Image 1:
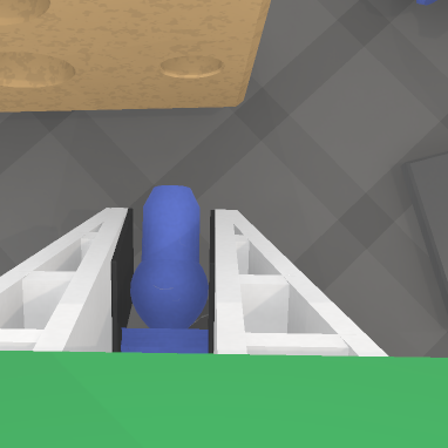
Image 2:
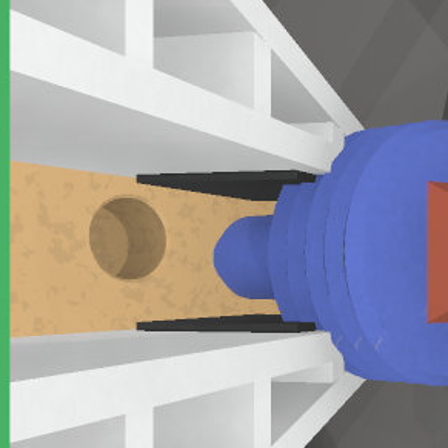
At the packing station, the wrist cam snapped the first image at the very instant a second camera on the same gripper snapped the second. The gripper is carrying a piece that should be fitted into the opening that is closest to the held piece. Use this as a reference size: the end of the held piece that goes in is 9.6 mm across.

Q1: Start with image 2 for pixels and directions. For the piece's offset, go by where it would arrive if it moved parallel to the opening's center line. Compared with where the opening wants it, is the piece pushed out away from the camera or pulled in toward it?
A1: Pushed out

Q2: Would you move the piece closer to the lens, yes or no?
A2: Yes

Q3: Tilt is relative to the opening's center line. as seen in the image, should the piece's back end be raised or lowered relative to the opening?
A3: it should be raised.

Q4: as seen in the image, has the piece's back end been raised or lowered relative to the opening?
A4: it's been lowered.

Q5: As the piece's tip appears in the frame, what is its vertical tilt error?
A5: Tip tilted up

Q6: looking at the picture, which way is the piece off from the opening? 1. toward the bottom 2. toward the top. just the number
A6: 1
